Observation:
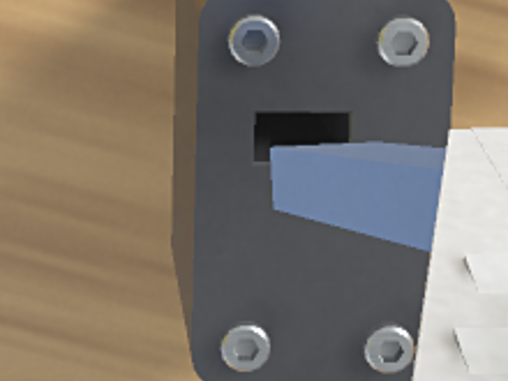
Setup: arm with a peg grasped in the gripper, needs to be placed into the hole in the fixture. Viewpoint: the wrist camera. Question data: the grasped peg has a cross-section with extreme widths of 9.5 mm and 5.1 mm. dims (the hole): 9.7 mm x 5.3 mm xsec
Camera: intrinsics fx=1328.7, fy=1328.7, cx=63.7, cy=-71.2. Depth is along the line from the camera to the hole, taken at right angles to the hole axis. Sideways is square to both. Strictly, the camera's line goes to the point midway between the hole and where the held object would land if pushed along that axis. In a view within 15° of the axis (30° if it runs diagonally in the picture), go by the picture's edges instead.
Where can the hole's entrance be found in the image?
(302,138)
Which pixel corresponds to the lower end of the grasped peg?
(323,174)
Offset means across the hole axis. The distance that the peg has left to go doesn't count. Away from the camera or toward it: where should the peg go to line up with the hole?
Away from it
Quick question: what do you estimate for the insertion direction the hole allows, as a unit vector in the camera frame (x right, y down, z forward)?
[0.01, -0.14, 0.99]
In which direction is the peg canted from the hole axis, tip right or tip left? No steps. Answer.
Left
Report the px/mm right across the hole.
9.8
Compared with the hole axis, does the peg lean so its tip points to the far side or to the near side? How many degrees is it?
8 deg to the far side
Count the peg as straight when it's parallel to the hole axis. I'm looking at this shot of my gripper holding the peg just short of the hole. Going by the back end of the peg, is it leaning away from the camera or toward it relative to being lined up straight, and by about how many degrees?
Toward the camera, 8°
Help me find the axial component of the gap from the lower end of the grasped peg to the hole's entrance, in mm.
23.2
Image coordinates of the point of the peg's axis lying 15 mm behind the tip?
(396,187)
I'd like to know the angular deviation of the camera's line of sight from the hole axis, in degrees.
20
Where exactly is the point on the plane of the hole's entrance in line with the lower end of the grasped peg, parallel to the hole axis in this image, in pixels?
(281,100)
